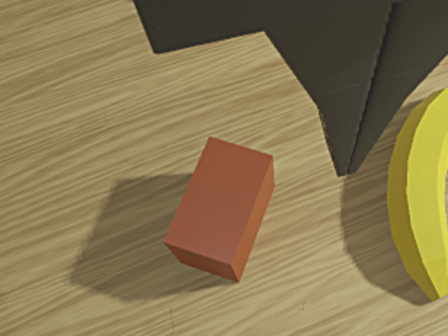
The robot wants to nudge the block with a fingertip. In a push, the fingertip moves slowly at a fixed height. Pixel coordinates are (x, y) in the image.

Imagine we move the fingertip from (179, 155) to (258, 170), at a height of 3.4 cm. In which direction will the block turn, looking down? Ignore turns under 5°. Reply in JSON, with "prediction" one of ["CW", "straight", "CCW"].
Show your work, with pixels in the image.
In the image, it goes mostly right.
The center of mass is at (224, 211). Projected to the push's height, it's at (222, 206).
The push's line passes above the center of mass.
Pushing right, above the center of mass, turns it clockwise.
Answer: {"prediction": "CW"}
